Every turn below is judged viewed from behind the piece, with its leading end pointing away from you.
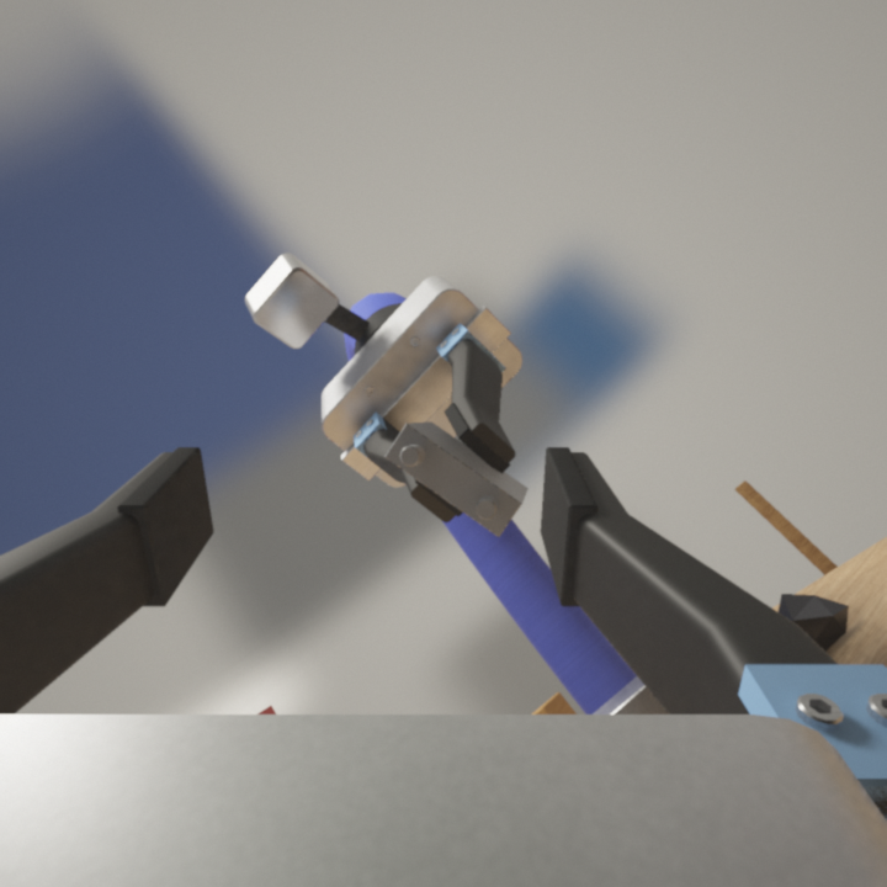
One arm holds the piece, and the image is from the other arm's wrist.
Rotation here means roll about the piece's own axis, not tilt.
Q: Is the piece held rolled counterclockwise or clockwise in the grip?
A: Clockwise

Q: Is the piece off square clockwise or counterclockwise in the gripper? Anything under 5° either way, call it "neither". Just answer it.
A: Clockwise

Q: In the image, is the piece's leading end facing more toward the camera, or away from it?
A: Toward
